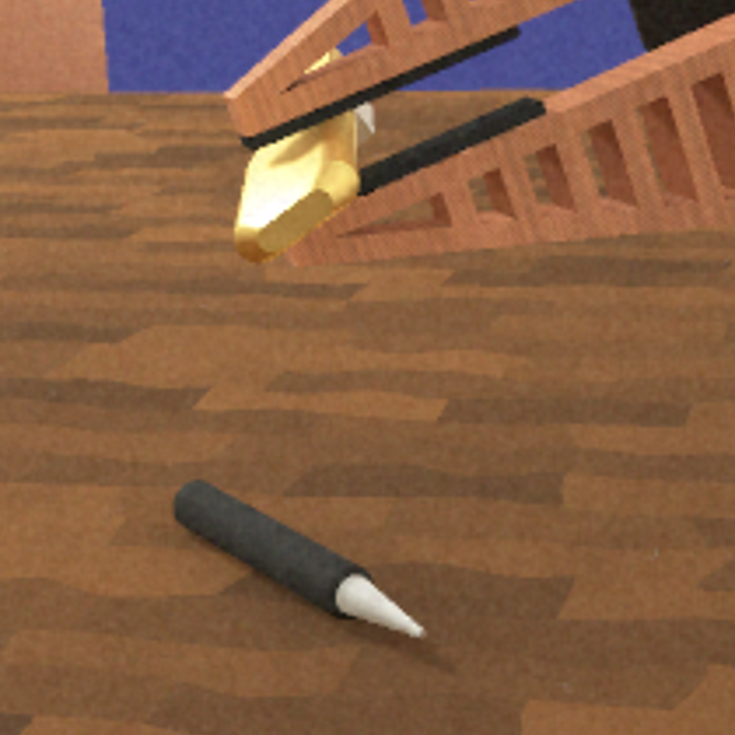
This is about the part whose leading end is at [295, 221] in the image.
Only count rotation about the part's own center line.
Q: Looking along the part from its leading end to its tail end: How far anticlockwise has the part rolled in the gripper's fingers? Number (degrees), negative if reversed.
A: +17
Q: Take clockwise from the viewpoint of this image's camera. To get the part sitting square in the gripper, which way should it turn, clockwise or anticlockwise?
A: Clockwise
